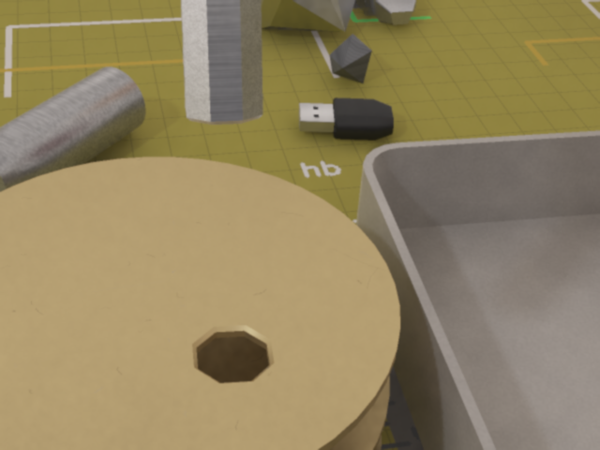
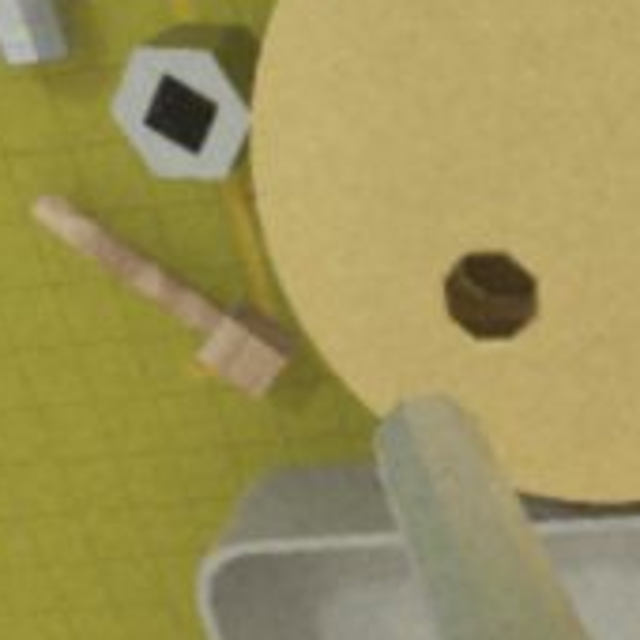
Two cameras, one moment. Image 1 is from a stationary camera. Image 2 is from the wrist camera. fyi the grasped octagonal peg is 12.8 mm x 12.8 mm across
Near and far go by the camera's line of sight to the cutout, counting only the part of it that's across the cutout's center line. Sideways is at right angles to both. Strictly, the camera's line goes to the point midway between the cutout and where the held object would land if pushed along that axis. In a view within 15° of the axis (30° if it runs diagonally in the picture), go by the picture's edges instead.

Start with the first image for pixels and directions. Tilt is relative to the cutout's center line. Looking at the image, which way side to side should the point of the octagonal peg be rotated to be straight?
Left
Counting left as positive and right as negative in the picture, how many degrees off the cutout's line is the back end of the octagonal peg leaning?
3°
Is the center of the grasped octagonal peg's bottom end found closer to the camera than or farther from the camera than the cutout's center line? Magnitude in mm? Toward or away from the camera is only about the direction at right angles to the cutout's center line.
1.5 mm closer
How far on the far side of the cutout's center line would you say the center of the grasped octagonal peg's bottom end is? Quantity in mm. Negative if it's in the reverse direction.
-1.5
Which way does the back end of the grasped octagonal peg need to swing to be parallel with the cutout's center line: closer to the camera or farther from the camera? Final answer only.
closer
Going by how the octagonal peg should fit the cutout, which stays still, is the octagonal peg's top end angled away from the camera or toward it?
The top end is angled 18 degrees away from the camera.
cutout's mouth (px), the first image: (232, 353)
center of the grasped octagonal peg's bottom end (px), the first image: (224, 116)
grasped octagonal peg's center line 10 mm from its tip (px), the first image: (222, 57)
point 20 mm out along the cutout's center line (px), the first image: (234, 279)
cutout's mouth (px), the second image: (489, 300)
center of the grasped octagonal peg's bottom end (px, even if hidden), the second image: (426, 441)
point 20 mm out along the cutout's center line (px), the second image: (474, 346)
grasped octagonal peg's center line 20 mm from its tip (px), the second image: (456, 512)
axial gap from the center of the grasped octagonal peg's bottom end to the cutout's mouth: 57.8 mm
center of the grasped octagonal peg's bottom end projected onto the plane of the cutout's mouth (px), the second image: (480, 284)
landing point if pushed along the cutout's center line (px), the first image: (220, 358)
